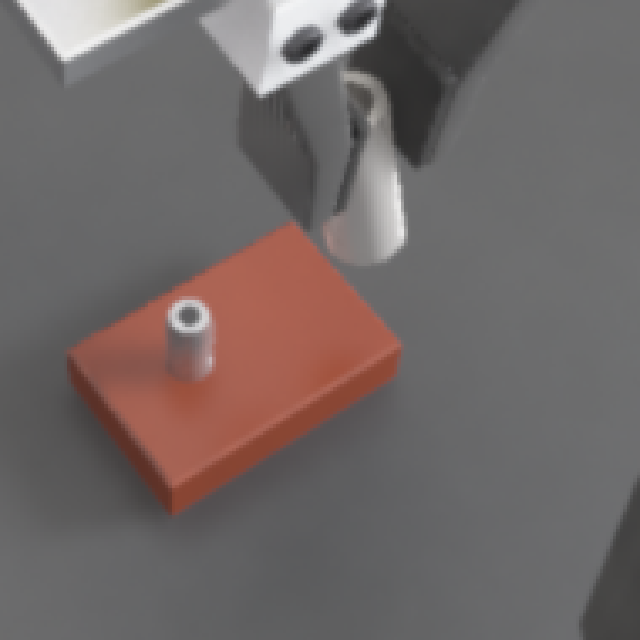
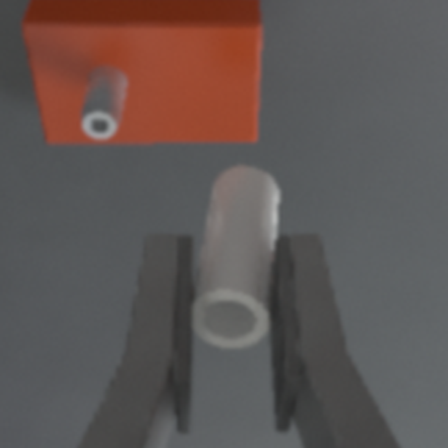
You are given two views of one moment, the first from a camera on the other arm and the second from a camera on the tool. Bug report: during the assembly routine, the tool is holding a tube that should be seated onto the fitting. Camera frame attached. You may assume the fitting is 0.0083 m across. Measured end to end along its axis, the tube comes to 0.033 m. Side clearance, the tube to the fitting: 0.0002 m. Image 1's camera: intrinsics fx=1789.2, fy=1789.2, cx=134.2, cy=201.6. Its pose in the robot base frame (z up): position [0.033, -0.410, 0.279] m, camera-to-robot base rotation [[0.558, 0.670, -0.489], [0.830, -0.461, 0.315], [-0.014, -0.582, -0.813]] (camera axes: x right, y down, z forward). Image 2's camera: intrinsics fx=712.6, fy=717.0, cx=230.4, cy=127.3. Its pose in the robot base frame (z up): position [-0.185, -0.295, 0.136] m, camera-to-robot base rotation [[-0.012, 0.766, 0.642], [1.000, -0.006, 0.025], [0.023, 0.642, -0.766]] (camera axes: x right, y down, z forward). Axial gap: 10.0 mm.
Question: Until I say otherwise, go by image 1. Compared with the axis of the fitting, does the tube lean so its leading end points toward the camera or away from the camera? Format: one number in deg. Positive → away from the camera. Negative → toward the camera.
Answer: -1

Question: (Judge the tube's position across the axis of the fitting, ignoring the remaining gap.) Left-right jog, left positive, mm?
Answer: 27.5 mm

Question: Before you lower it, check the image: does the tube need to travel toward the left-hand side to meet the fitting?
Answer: Yes

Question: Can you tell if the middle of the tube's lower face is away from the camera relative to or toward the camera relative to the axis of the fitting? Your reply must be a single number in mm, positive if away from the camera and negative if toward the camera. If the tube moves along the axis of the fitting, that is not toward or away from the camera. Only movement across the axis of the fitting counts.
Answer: +12.4

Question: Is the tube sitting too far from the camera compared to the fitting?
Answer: Yes
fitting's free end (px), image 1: (189, 315)
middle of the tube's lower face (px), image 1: (365, 235)
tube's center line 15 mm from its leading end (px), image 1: (356, 179)
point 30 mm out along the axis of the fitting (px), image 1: (191, 211)
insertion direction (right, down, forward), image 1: [0.01, 0.58, 0.81]
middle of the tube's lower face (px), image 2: (245, 191)
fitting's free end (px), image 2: (99, 125)
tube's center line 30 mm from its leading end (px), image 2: (231, 304)
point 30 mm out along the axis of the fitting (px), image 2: (77, 242)
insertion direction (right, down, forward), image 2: [-0.02, -0.64, 0.77]
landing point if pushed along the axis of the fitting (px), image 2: (243, 157)
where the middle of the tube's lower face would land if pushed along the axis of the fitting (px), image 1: (359, 269)

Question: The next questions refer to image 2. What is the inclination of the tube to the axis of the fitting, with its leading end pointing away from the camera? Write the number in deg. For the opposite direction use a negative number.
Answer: +7

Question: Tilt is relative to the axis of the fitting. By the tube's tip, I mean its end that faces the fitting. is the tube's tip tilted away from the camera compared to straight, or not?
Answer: yes
